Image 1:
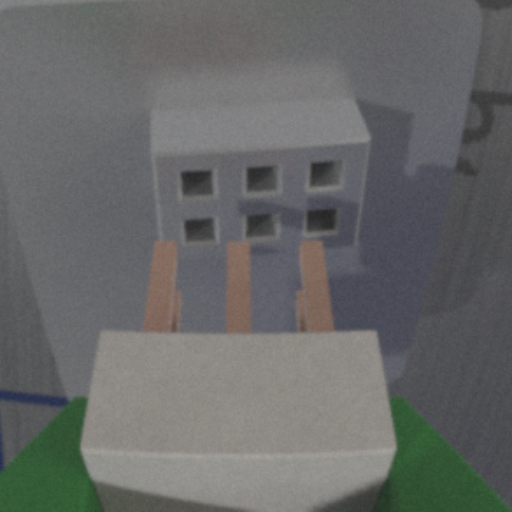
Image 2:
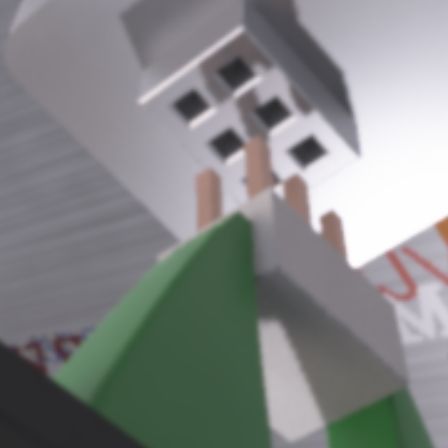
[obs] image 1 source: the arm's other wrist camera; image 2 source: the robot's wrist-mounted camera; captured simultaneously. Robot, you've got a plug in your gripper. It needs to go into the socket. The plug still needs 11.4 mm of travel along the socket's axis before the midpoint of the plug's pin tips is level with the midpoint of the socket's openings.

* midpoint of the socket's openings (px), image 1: [262, 205]
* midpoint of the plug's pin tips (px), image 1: [238, 274]
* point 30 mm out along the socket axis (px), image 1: [301, 407]
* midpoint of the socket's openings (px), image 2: [250, 131]
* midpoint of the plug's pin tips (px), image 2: [270, 197]
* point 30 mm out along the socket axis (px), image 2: [249, 265]
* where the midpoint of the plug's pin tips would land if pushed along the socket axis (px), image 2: [269, 150]
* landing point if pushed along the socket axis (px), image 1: [229, 208]
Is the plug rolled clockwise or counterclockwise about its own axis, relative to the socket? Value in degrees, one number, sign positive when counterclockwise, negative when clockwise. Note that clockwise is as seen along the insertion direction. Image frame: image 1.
0
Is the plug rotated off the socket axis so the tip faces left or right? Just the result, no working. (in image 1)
right
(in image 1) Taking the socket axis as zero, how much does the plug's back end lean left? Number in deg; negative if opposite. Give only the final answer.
6
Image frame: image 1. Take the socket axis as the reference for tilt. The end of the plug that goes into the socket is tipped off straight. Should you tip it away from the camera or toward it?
toward
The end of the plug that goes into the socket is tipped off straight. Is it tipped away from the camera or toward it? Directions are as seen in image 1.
away
